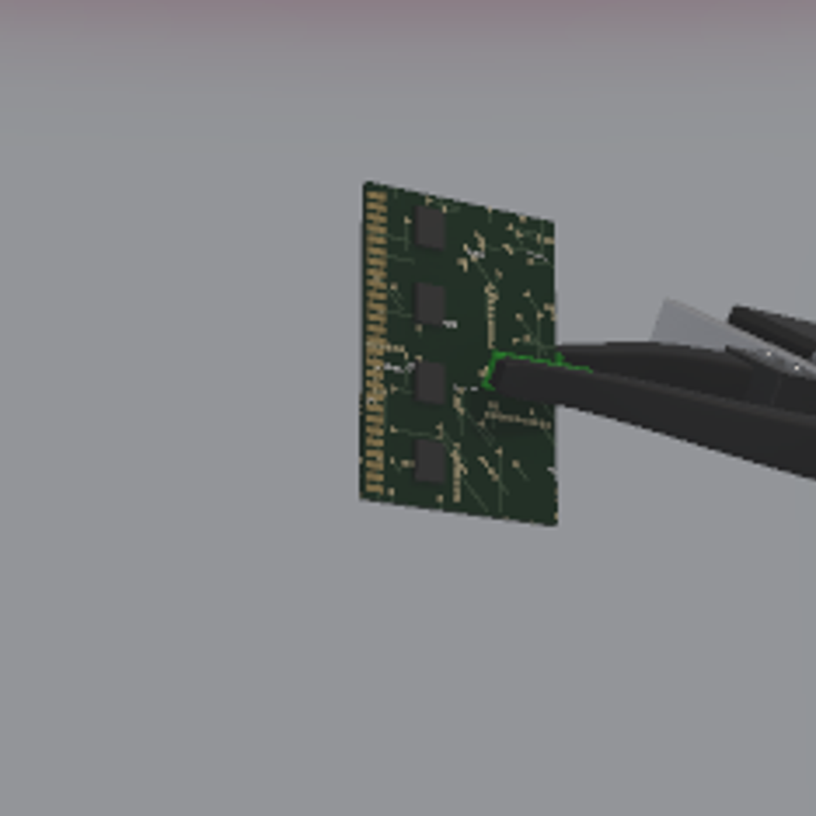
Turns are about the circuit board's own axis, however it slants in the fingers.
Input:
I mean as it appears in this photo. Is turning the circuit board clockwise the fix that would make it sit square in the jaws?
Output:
Yes
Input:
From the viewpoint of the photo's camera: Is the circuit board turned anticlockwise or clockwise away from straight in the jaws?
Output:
Anticlockwise
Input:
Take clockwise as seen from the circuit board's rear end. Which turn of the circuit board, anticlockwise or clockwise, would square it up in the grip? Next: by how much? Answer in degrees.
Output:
Anticlockwise, 30.4°
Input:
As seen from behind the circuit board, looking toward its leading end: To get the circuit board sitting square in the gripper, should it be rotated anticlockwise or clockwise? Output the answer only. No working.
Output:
Anticlockwise
